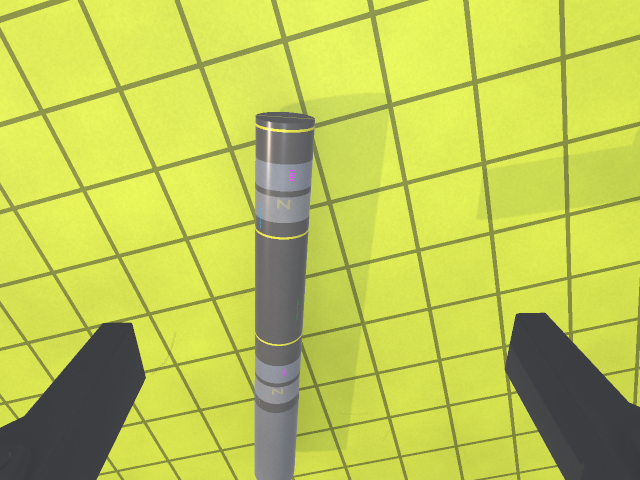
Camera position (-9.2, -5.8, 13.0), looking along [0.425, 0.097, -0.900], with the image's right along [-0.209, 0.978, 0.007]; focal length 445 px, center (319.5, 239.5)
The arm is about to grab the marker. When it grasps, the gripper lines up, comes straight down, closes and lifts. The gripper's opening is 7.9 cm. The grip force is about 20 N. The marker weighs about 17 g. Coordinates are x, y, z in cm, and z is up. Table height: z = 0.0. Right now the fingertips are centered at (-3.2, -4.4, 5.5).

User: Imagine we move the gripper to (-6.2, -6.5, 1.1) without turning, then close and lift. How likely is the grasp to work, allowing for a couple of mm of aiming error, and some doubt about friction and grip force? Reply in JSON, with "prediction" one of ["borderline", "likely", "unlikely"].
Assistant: {"prediction": "borderline"}
